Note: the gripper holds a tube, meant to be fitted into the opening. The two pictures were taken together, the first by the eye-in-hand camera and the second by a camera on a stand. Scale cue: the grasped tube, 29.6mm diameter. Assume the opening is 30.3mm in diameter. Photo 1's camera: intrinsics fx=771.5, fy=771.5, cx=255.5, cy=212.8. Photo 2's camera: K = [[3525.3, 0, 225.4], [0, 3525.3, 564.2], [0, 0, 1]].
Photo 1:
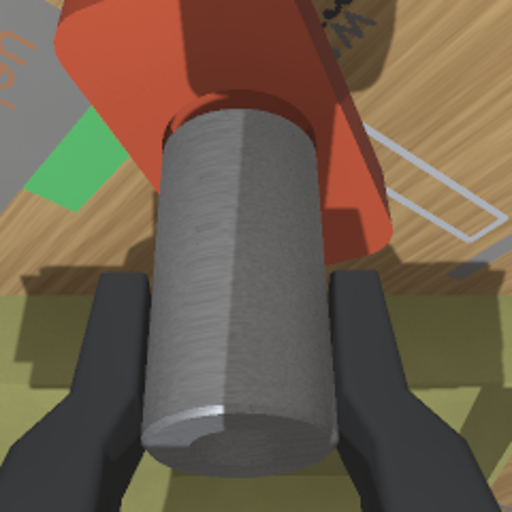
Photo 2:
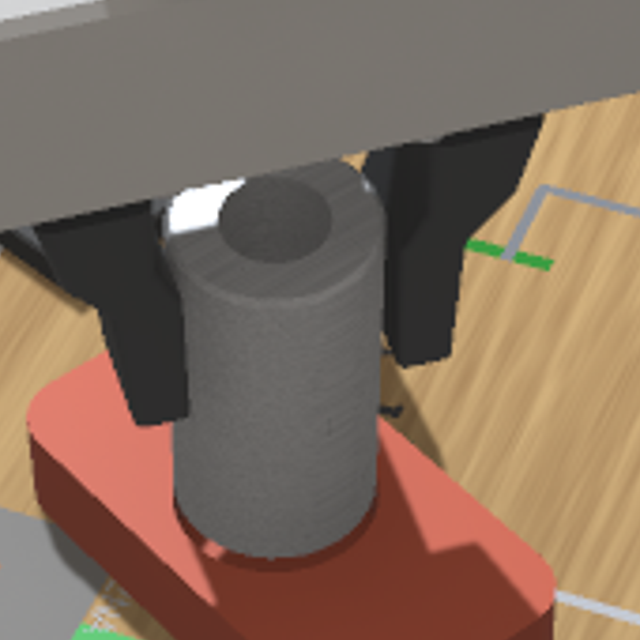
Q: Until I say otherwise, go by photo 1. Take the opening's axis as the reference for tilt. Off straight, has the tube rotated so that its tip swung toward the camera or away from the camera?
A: Toward the camera

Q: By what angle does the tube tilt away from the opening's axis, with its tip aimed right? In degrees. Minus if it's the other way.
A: 0
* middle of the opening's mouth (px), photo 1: (239, 149)
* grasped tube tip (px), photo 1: (239, 162)
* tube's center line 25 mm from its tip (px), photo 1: (239, 273)
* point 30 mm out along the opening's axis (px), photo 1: (239, 272)
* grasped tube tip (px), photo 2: (274, 476)
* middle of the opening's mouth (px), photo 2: (275, 494)
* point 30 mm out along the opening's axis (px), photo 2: (270, 350)
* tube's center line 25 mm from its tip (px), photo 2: (274, 367)
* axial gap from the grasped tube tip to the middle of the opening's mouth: 3.7 mm
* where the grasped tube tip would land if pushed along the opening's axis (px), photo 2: (275, 493)
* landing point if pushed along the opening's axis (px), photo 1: (239, 149)
